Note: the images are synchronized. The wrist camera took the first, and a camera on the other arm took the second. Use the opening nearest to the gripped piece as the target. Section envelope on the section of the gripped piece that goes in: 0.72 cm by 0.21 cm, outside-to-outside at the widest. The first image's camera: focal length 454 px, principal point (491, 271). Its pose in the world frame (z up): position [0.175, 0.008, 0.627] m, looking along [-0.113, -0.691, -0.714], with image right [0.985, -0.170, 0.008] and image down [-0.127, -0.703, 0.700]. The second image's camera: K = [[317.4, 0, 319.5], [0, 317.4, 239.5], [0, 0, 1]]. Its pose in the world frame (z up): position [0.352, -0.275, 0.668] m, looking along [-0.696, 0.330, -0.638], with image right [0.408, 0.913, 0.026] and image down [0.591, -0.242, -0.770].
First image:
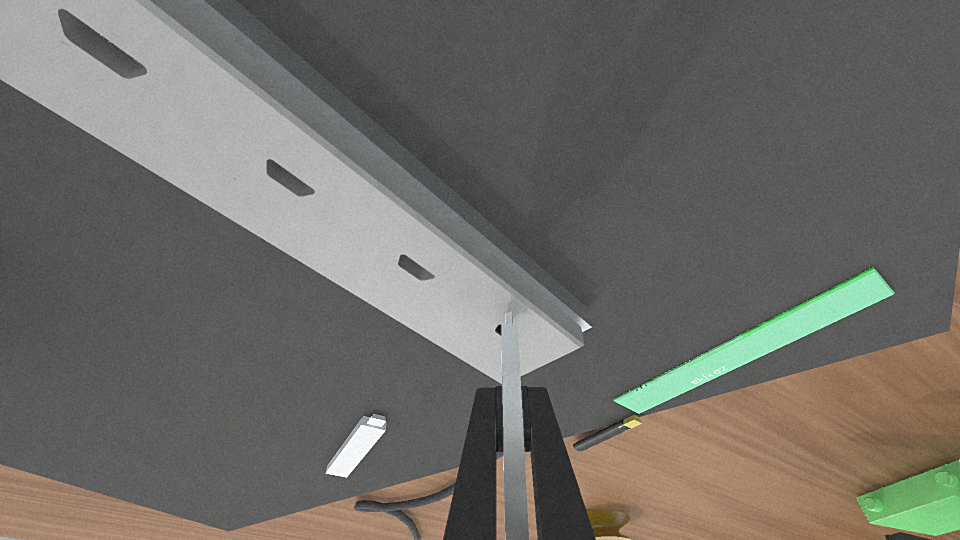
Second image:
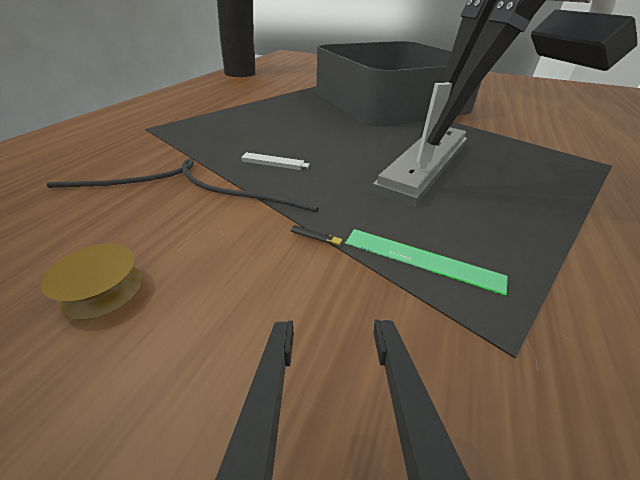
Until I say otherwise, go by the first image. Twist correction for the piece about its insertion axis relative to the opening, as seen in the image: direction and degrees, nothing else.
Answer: counterclockwise 41°

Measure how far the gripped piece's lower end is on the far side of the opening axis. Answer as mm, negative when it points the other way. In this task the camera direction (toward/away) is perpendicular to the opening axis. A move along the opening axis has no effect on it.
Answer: -8.8

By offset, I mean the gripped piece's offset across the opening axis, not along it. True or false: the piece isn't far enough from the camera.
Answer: True

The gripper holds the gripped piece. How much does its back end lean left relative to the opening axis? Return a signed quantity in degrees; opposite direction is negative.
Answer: 0

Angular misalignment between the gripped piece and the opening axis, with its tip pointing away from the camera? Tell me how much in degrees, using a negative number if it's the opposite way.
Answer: 1

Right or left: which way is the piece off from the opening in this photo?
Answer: It's off to the right.

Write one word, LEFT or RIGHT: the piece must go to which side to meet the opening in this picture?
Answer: LEFT
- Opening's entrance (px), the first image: (505, 333)
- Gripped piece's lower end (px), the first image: (508, 319)
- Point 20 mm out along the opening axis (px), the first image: (507, 392)
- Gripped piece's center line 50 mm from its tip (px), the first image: (515, 507)
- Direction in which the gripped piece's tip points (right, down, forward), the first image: [0.00, -0.69, 0.72]
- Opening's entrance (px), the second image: (411, 171)
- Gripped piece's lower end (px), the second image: (421, 168)
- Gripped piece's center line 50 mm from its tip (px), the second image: (437, 107)
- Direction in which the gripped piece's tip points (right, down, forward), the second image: [-0.03, 0.78, 0.63]
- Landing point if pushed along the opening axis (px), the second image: (421, 170)
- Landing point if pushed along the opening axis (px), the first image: (508, 314)

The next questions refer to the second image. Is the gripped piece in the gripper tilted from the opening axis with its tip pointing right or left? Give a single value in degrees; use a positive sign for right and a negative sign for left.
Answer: 0
